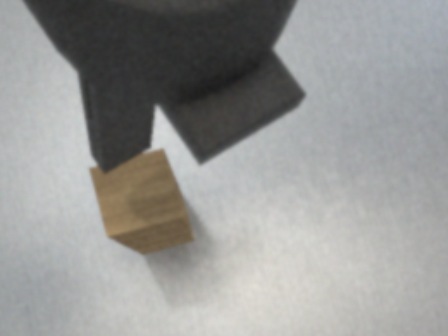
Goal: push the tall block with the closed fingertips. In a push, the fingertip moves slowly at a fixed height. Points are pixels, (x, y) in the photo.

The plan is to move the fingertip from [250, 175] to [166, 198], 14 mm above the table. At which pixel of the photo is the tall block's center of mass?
[151, 210]

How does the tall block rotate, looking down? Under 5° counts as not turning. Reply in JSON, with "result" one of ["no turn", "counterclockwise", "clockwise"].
{"result": "counterclockwise"}
